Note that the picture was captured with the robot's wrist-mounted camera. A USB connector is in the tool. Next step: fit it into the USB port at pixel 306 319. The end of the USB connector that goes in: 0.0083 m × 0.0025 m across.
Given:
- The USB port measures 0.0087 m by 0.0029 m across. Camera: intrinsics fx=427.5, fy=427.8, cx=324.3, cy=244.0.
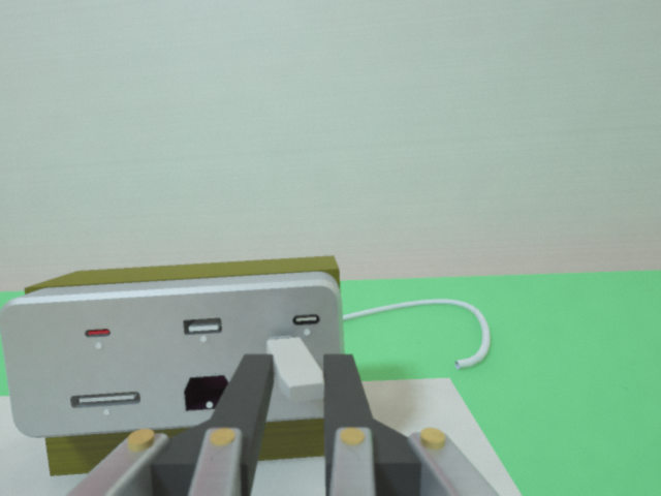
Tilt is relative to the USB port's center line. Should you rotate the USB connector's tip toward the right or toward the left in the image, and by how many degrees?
Toward the right, 12°

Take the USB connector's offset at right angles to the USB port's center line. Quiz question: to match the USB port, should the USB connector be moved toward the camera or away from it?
Toward it

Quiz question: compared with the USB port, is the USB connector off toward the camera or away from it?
Away from it

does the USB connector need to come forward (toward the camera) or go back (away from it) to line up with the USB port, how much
forward, 7.0 mm

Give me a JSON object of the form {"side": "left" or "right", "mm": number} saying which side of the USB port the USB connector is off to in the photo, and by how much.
{"side": "left", "mm": 7.8}

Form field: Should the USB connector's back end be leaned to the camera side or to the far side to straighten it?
The back end should be leaned 3° to the far side.
